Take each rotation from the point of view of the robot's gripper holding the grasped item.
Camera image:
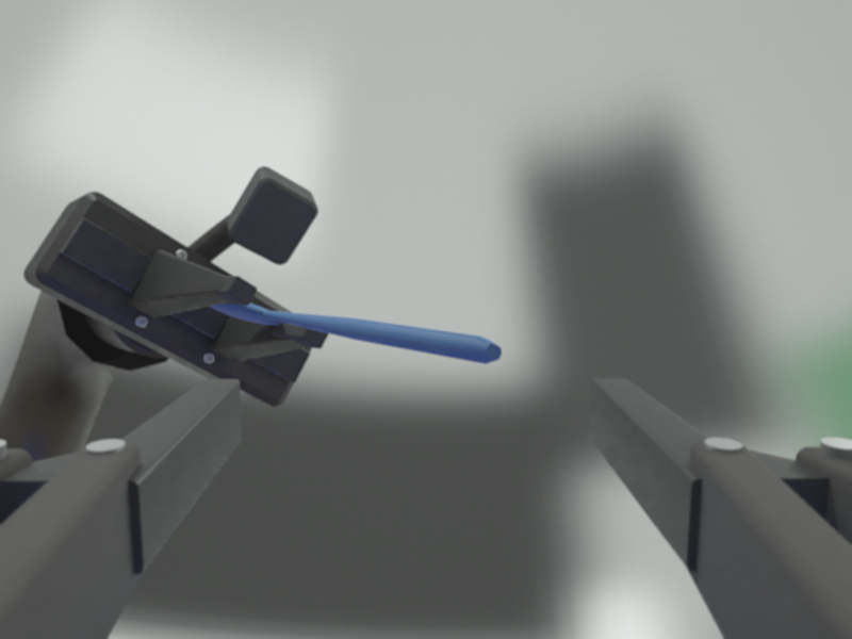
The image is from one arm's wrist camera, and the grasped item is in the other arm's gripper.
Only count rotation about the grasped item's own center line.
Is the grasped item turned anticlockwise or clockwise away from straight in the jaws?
Clockwise
